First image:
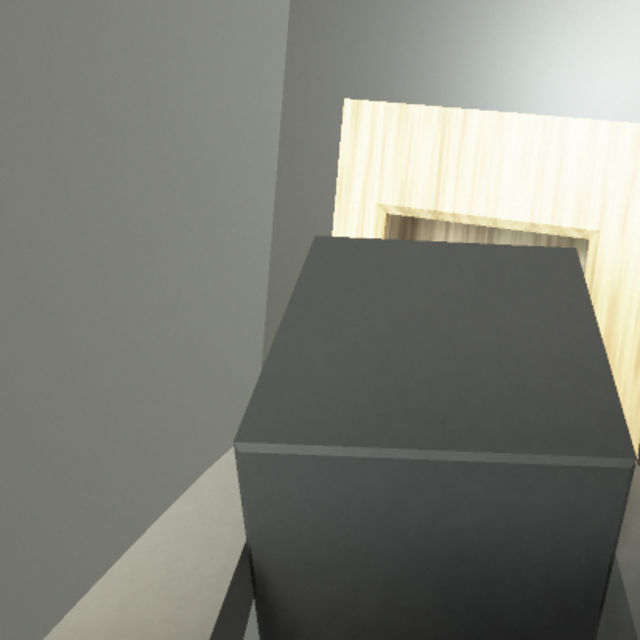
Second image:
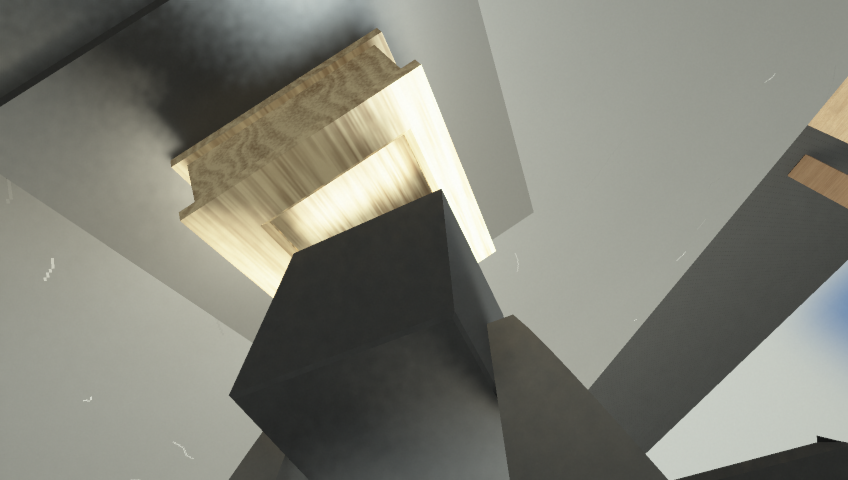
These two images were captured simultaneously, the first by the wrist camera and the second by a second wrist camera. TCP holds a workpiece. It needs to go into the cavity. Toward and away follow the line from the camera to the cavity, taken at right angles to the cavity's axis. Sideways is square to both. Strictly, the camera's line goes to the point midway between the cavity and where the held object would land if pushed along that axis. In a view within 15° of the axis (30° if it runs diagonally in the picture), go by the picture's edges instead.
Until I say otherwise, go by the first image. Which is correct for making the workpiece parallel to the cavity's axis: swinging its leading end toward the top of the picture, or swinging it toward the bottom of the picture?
down

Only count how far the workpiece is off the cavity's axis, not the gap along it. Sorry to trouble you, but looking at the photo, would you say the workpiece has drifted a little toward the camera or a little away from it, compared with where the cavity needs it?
toward

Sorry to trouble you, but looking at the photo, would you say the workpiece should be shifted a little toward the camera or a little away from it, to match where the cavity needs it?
away

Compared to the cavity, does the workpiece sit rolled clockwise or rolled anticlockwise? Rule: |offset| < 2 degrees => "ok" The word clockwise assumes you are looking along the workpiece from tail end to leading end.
ok

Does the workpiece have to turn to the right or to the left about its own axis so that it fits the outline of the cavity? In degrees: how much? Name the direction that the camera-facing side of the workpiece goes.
0 degrees
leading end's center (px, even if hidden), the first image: (441, 346)
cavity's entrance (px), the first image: (469, 330)
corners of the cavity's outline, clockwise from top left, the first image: (382, 213), (588, 239), (560, 452), (363, 411)
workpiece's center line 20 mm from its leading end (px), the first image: (437, 421)
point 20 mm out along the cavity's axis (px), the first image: (440, 348)
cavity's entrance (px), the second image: (373, 229)
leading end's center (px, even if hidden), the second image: (402, 283)
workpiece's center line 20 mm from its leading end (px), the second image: (399, 331)
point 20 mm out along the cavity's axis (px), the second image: (399, 272)
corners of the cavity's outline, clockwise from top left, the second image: (270, 226), (406, 137), (453, 231), (346, 302)
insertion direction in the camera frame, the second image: [-0.43, -0.61, 0.66]
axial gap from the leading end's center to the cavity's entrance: 23.0 mm
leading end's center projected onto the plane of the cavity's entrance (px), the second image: (371, 233)
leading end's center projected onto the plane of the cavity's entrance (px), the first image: (475, 325)
